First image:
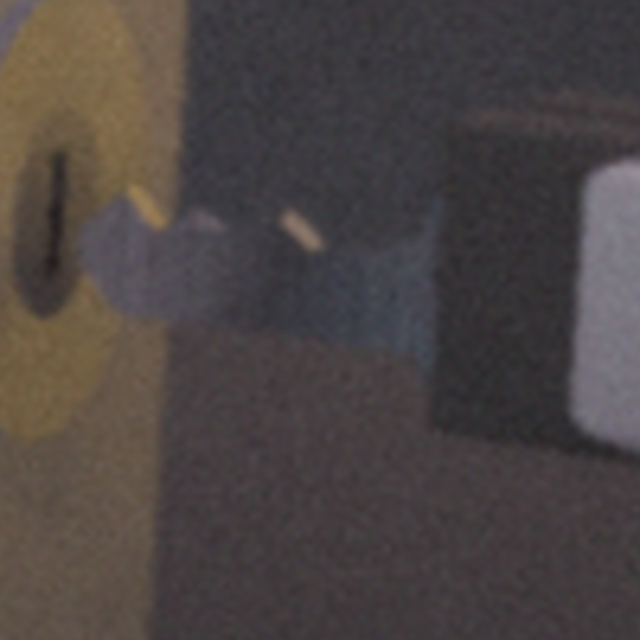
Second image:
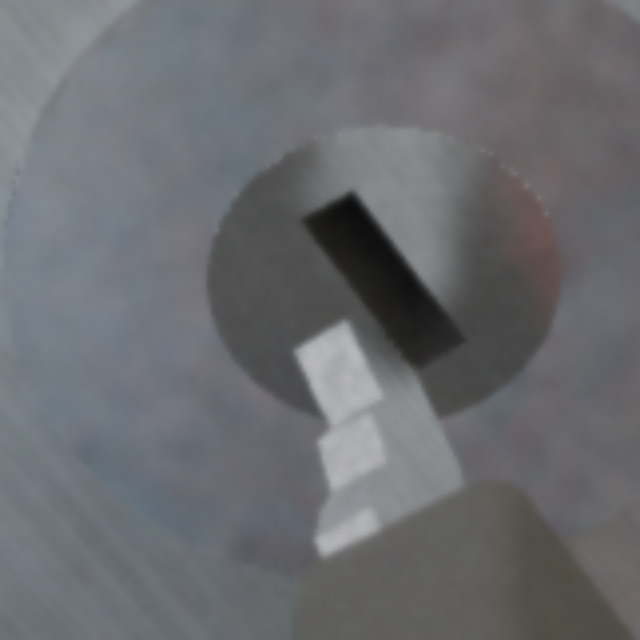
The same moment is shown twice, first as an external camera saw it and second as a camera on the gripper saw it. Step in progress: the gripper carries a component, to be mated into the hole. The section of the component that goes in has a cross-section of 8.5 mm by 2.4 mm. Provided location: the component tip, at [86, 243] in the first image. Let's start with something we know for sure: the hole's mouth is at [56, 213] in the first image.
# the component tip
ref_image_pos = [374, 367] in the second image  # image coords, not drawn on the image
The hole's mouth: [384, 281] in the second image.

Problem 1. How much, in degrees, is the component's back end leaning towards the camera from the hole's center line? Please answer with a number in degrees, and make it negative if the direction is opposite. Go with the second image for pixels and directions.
2
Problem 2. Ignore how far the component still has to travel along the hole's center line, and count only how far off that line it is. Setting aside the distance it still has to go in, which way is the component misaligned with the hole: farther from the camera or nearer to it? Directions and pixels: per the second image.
Farther
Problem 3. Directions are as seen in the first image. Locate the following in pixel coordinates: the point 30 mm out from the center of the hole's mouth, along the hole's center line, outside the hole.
[475, 270]
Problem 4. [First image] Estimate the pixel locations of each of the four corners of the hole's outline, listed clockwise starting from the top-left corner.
[52, 150], [67, 146], [60, 274], [44, 279]
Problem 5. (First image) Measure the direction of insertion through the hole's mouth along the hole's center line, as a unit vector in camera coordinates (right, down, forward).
[-0.90, -0.08, 0.44]
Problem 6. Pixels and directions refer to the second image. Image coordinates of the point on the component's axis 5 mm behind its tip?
[381, 440]
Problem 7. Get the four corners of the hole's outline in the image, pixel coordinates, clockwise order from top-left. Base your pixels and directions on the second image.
[298, 219], [353, 188], [468, 341], [414, 370]
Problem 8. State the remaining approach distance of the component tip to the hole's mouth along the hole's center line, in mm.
3 mm
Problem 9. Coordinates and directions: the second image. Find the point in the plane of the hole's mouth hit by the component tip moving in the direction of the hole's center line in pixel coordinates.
[372, 324]
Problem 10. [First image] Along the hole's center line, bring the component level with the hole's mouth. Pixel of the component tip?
[45, 237]
